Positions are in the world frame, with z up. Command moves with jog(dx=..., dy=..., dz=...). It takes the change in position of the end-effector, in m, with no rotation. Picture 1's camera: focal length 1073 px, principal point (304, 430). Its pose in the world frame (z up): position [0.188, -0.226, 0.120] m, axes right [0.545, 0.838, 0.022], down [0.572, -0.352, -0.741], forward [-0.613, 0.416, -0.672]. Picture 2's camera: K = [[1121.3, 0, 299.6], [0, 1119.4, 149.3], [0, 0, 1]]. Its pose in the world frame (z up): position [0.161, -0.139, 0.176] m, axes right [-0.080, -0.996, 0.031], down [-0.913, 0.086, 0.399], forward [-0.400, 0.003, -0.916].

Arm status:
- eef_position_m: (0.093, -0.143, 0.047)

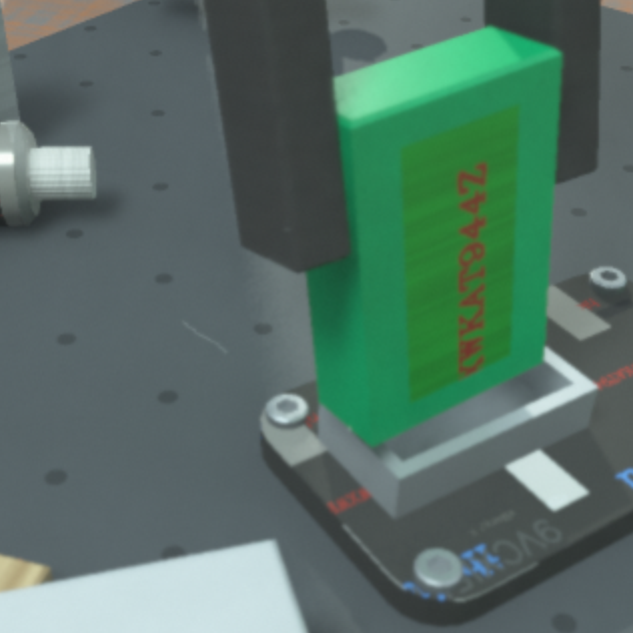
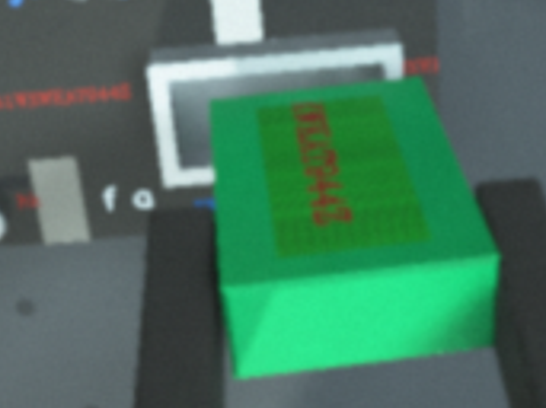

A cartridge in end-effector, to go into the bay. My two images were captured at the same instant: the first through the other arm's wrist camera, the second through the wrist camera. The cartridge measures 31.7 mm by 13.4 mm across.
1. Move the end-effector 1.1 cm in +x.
jog(dx=0.011, dy=0.000, dz=0.000)
